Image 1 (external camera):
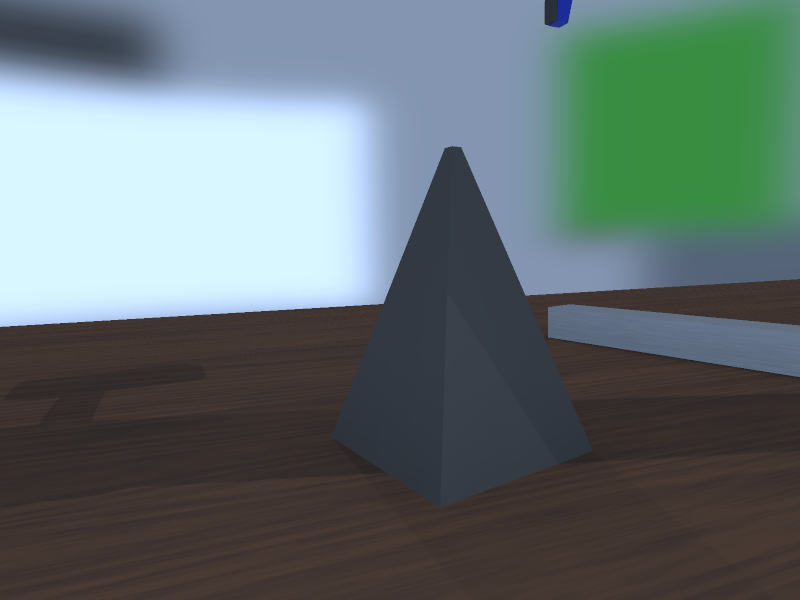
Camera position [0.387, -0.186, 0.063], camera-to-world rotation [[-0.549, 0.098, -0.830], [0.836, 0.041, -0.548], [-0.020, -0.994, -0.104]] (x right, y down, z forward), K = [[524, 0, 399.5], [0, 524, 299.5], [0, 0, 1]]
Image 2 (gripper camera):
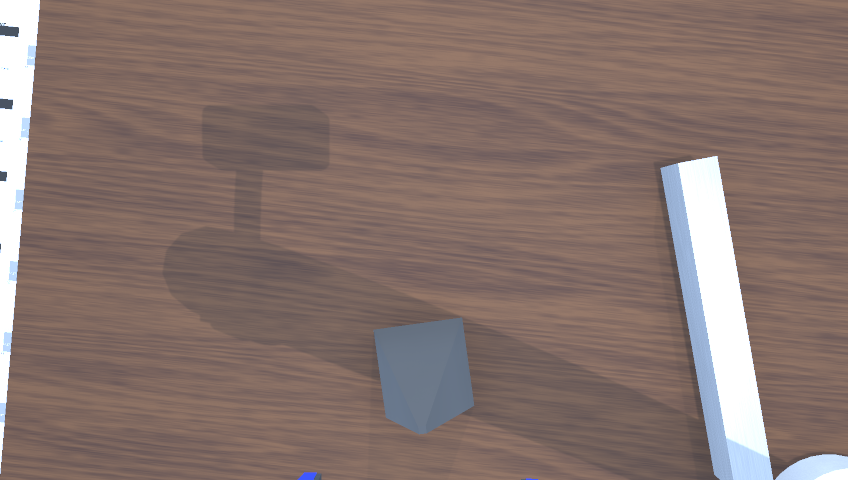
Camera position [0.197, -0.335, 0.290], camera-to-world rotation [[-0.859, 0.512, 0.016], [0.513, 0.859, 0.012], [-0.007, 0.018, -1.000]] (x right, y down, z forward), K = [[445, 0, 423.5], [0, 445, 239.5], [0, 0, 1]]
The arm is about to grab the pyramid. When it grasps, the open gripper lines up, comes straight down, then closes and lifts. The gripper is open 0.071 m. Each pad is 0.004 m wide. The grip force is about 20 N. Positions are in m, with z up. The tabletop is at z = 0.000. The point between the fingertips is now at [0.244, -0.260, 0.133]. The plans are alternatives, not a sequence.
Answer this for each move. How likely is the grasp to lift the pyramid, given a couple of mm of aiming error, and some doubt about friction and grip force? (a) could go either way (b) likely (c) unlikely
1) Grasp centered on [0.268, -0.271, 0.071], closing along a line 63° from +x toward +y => c
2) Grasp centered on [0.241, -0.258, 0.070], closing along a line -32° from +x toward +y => b
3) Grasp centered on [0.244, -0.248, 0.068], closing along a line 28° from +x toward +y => c
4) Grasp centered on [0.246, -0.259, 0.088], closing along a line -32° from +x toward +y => a
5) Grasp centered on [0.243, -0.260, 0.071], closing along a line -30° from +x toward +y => b
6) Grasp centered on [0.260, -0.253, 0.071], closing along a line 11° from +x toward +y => c
